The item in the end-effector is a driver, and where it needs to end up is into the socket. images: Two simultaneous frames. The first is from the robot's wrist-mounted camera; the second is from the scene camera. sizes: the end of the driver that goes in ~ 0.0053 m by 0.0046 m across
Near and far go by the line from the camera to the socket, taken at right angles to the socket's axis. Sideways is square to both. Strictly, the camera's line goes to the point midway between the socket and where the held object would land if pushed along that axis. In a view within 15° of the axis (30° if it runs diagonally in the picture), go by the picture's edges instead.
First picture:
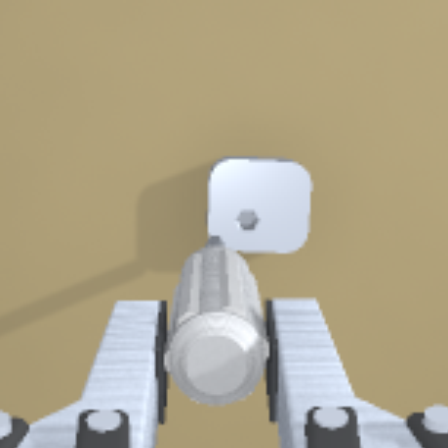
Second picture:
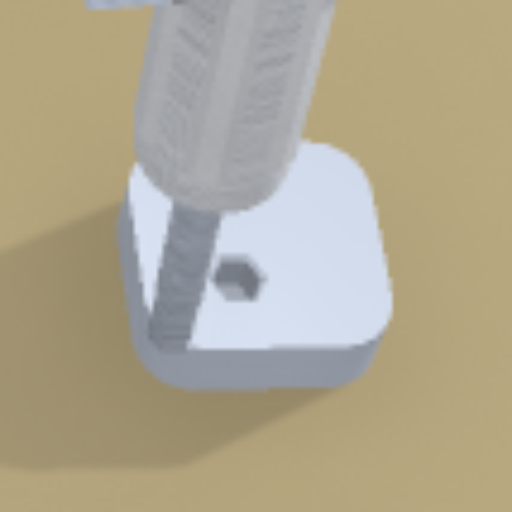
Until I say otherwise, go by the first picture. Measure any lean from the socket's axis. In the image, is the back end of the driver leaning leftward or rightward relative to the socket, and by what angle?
Leftward, 2°

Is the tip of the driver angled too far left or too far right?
Too far right

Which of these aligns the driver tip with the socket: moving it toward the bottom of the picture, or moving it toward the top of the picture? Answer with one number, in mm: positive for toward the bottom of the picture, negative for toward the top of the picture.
-6.6

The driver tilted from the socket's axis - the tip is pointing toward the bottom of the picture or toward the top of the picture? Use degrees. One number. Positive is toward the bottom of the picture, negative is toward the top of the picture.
0

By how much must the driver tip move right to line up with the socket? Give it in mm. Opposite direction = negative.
9.1
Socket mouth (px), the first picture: (247, 220)
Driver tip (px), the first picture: (215, 244)
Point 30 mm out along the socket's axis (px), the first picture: (257, 241)
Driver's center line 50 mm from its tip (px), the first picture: (215, 287)
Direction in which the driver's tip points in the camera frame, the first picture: [0.01, -0.40, 0.92]
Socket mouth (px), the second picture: (237, 277)
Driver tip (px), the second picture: (169, 334)
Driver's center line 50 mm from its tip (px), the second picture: (219, 109)
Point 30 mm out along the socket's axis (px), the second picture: (282, 146)
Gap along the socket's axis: 0.2 mm
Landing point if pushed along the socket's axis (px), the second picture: (169, 335)
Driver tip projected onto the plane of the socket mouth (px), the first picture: (214, 244)
